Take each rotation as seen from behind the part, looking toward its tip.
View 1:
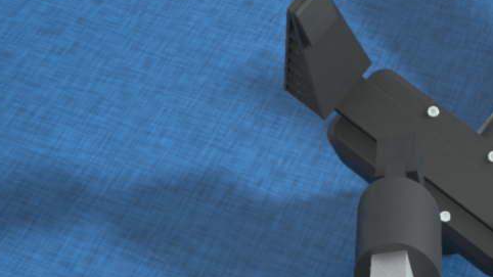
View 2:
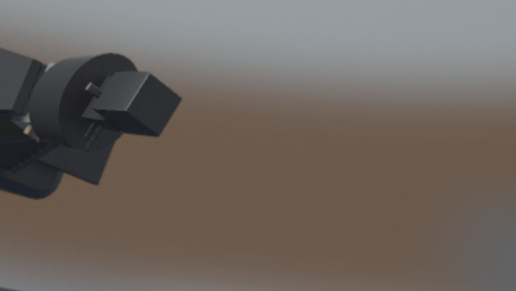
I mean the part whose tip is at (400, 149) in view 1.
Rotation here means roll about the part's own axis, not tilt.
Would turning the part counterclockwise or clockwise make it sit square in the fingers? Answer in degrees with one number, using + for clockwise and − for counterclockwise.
11.5

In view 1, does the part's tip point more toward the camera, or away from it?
Away

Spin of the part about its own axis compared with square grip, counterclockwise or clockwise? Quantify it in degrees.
Counterclockwise, 11.5°
